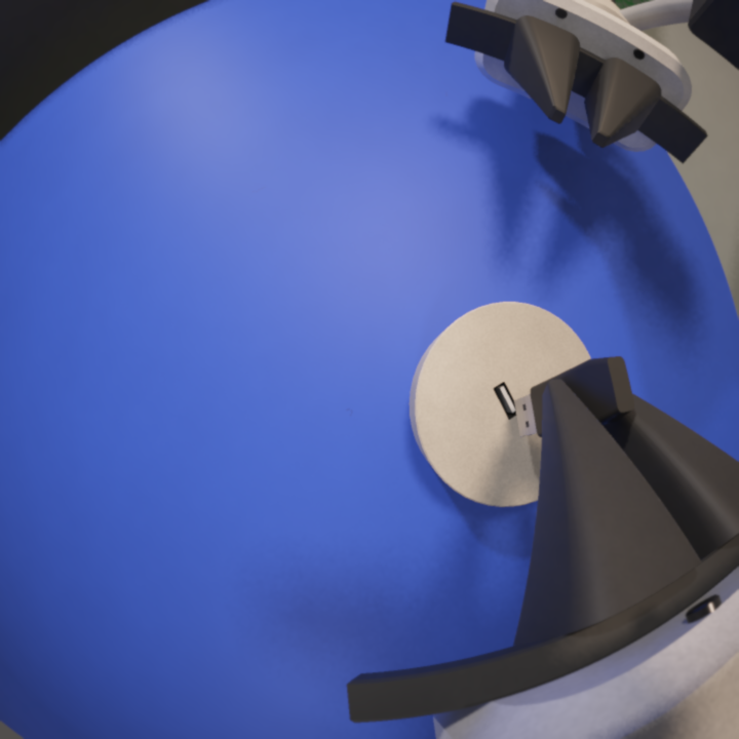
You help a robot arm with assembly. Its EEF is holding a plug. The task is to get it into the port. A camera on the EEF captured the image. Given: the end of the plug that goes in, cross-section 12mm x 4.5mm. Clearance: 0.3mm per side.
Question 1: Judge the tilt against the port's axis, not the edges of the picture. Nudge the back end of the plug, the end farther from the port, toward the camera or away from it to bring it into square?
Toward the camera
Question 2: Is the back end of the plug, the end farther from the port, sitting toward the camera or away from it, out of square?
Away from it
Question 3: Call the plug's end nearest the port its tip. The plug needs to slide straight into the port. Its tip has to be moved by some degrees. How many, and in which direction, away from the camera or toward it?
6 degrees, away from the camera.
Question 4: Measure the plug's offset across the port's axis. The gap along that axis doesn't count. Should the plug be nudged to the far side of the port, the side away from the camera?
No
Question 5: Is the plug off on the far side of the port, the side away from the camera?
Yes
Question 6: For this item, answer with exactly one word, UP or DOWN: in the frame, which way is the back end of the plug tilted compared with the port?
UP
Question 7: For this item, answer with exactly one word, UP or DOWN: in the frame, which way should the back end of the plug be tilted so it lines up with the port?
DOWN
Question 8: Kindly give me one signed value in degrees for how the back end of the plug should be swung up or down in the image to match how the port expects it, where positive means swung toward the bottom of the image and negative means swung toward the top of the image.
+13°
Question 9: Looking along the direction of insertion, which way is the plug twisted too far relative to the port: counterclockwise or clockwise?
clockwise
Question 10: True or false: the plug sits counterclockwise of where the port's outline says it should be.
False.
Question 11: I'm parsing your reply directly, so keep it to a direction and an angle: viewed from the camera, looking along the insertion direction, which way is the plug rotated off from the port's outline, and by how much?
clockwise 24°
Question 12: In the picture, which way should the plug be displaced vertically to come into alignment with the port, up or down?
Up
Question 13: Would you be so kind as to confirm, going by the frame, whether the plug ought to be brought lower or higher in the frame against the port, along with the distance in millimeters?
Higher, 5.1 mm
